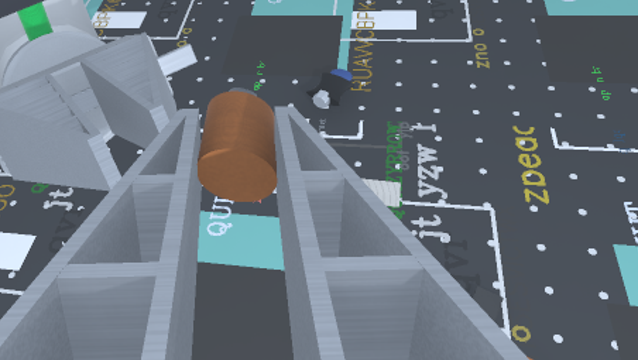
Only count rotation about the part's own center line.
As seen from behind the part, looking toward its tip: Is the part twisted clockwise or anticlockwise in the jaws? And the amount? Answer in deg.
clockwise, 18°

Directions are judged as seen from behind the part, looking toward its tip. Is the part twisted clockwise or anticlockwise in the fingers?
clockwise
